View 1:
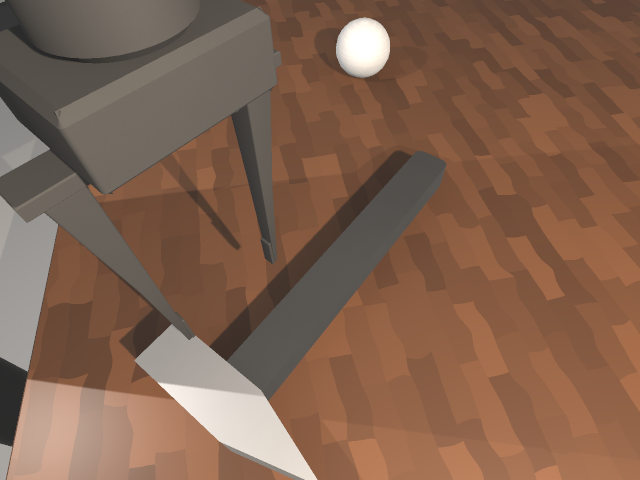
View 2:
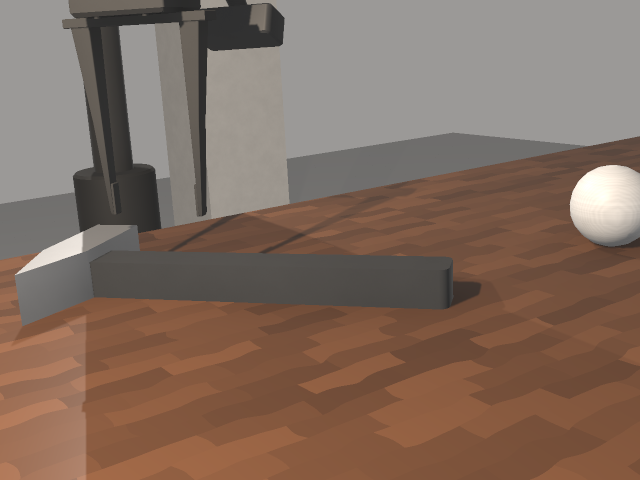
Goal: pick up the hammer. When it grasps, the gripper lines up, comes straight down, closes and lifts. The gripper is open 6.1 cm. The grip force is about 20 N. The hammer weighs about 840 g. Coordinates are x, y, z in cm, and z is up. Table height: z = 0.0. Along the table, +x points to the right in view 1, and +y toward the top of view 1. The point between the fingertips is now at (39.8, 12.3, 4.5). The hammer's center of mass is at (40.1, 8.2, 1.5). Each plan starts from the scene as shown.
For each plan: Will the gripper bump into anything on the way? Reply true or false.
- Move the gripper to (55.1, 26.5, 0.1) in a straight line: true
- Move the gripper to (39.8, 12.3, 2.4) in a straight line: true
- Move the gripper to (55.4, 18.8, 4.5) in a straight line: false
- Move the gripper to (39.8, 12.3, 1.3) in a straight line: true
